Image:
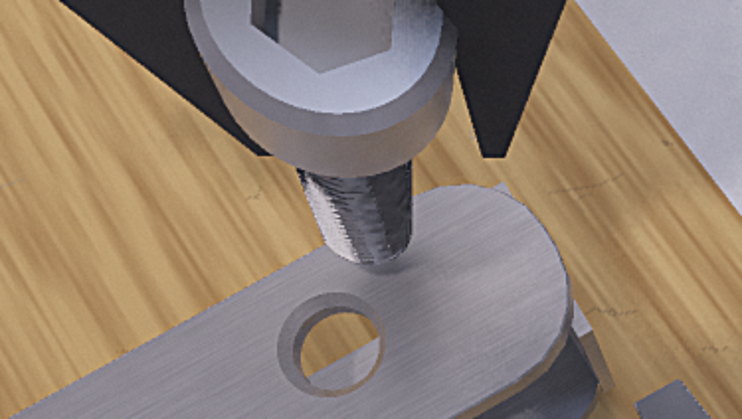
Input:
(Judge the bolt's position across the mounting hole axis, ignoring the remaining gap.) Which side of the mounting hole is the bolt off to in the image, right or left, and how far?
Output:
Right, 10 mm
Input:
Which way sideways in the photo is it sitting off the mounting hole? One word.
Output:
right
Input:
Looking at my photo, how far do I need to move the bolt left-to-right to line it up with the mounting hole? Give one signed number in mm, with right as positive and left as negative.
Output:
-10 mm
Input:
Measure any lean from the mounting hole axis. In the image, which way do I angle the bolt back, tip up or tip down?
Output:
Tip down
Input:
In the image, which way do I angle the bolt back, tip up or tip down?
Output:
Tip down
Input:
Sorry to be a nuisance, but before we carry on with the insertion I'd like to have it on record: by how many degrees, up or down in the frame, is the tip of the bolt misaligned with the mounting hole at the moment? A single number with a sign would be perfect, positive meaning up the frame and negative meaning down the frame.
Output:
+9°
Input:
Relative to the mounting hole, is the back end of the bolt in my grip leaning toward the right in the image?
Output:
Yes
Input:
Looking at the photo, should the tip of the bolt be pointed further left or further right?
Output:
It should be pointed further right.
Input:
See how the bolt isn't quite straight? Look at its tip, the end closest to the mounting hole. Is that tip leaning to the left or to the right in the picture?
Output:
Left
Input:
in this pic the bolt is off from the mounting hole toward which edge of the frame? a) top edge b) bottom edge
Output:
a
